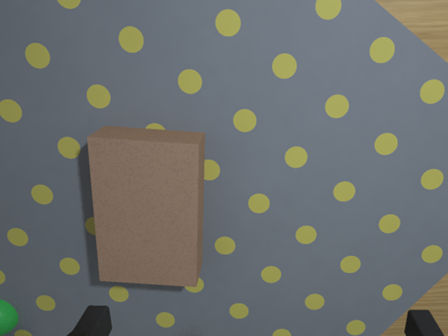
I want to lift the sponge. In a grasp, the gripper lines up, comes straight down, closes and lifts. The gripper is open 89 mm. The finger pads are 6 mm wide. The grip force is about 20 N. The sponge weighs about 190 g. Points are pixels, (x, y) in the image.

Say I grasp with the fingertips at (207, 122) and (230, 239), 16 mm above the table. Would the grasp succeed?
No
